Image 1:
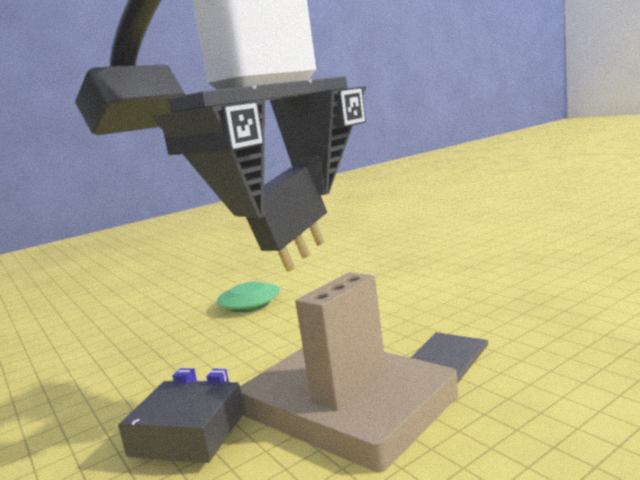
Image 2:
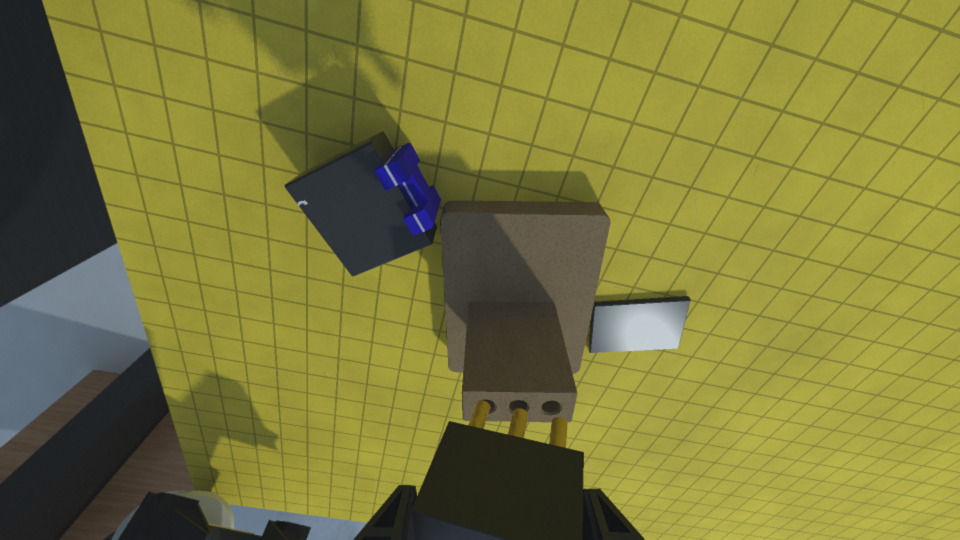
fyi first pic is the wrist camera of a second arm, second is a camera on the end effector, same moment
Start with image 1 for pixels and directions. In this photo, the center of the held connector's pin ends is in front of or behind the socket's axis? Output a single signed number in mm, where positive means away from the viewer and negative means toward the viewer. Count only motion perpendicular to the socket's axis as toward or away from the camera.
9.9

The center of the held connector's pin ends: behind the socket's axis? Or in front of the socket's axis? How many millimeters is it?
9.9 mm behind

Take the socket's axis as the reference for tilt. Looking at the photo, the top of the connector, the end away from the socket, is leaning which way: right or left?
left

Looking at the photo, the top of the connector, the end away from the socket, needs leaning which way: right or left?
right

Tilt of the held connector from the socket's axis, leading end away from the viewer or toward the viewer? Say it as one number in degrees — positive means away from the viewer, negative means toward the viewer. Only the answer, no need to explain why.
6.5

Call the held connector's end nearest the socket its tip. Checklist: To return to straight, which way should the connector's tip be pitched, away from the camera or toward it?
The tip should be pitched 6.5° toward the camera.

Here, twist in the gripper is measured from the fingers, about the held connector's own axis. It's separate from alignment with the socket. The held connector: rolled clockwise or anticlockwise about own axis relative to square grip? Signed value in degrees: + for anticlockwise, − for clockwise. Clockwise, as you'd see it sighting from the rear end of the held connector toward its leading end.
-0.7

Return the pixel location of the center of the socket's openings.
[336, 287]

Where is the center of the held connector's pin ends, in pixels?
[306, 256]

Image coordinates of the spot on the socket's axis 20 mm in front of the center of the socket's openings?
[330, 247]

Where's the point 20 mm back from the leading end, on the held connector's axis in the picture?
[290, 219]

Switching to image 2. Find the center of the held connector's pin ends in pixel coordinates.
[520, 414]

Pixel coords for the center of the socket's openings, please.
[518, 407]

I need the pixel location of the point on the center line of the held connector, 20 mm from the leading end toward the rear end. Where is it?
[508, 471]

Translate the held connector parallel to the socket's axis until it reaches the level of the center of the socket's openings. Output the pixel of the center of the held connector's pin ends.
[517, 377]

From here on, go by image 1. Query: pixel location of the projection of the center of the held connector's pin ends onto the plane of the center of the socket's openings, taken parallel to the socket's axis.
[310, 284]

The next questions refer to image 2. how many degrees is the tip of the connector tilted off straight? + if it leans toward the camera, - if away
-7.0°

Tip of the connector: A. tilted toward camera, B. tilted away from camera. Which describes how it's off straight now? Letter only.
B

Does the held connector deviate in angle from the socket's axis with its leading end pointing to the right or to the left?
Right
